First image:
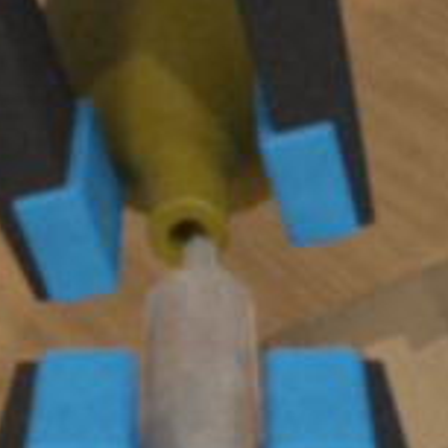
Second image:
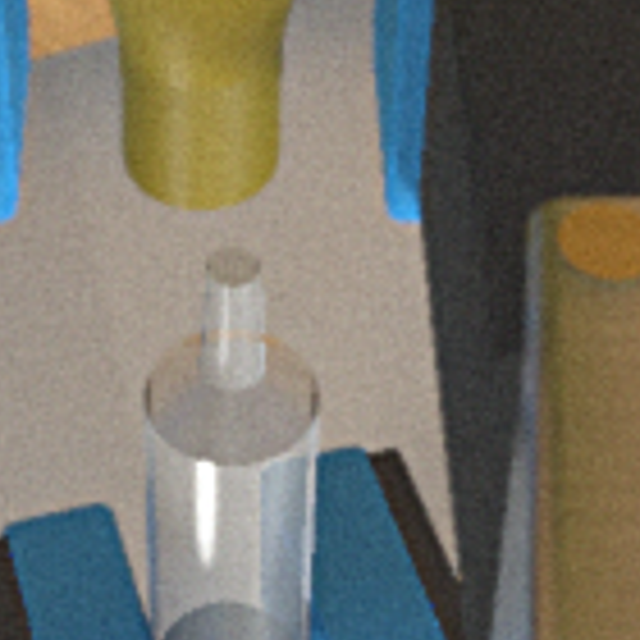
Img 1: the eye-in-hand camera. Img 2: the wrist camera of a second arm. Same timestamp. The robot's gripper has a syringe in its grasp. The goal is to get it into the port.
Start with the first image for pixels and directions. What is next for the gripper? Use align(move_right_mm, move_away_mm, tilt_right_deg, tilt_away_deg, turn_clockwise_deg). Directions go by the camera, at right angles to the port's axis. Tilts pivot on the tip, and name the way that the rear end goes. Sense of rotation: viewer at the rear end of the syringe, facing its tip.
align(-1.4, 2.7, 0, 0, 0)
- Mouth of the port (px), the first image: (188, 236)
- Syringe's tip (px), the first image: (199, 250)
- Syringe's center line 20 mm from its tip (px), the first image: (200, 354)
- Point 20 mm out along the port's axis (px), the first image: (187, 334)
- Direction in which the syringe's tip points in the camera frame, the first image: [-0.01, -0.61, 0.79]
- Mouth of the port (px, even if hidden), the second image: (201, 158)
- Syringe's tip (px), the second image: (233, 267)
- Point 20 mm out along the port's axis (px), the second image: (201, 372)
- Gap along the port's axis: 7 mm
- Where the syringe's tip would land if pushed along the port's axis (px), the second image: (234, 183)
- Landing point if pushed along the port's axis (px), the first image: (199, 216)

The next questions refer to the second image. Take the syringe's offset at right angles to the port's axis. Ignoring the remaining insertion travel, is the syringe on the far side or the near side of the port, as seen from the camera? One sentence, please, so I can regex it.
It is on the near side.

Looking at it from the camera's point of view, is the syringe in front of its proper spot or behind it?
front

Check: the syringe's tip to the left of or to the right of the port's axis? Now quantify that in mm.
2 mm right
